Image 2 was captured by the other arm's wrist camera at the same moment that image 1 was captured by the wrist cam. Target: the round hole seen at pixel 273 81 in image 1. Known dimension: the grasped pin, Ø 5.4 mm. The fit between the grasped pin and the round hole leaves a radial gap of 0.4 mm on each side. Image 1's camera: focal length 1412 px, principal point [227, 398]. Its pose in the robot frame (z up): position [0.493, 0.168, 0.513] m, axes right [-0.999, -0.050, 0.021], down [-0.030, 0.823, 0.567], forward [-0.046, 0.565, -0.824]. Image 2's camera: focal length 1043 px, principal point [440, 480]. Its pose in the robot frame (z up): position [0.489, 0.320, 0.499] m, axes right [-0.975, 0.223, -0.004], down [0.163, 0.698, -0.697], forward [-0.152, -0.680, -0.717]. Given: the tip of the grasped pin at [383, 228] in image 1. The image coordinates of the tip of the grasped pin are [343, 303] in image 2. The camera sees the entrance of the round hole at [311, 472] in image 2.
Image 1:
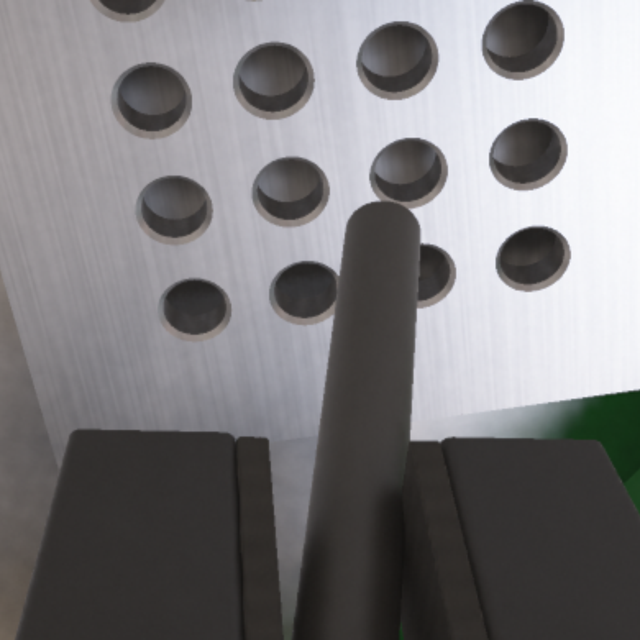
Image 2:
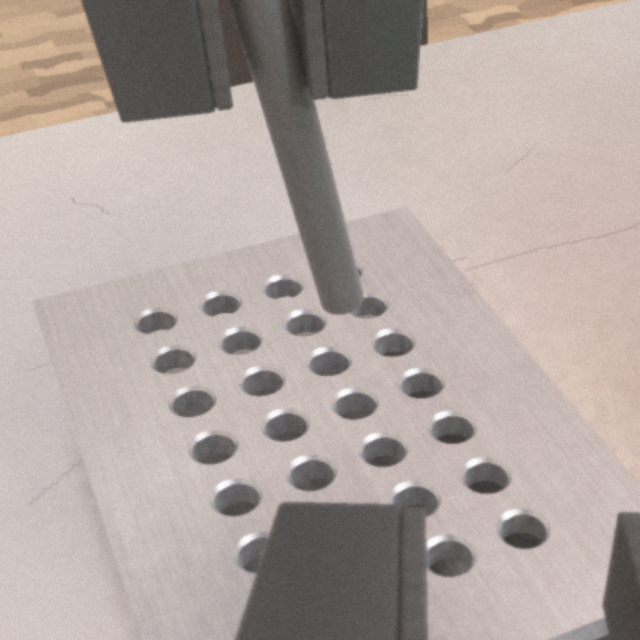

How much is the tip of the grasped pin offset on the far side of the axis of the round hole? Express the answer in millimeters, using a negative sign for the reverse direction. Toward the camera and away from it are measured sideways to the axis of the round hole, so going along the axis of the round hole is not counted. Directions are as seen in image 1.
1.4
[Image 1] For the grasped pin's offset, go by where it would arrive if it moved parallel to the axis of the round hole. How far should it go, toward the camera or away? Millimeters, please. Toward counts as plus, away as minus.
+1.4 mm
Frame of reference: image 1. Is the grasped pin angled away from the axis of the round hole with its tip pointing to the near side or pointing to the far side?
near side
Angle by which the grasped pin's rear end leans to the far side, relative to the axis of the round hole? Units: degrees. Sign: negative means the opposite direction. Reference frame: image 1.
2.3
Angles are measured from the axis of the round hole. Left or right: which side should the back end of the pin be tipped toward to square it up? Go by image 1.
Right
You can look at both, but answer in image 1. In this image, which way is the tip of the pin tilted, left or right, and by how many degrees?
Right, 9.6 degrees
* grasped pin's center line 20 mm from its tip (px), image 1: [367, 399]
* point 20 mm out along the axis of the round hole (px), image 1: [286, 181]
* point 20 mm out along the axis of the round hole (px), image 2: [296, 362]
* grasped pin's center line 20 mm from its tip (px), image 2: [305, 166]
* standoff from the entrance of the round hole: 27.7 mm
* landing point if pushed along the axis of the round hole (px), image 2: [357, 463]
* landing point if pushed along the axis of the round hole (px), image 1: [348, 81]
